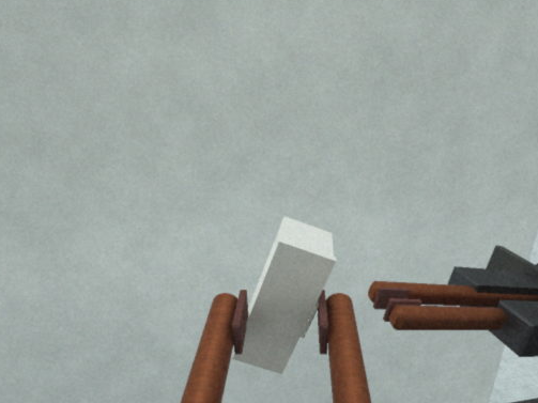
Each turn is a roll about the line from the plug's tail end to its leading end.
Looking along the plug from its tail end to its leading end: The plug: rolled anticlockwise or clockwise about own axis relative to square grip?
Clockwise

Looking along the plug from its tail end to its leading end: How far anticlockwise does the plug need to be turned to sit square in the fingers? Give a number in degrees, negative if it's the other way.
20

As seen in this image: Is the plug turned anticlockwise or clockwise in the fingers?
Clockwise

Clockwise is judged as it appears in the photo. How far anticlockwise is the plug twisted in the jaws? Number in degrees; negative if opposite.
-20
